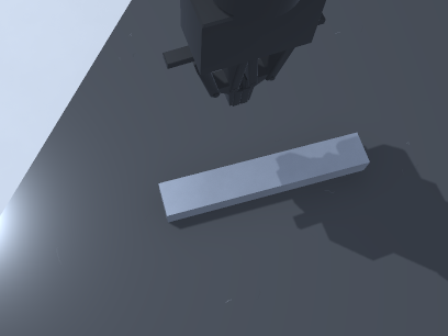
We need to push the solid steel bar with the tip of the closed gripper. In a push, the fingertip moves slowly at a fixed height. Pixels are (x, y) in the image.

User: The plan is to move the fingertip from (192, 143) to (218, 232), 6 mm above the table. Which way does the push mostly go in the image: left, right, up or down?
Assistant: down

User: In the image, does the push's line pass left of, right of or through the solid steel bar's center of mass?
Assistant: Left of it

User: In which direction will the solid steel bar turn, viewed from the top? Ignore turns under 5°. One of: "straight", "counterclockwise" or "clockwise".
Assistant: counterclockwise
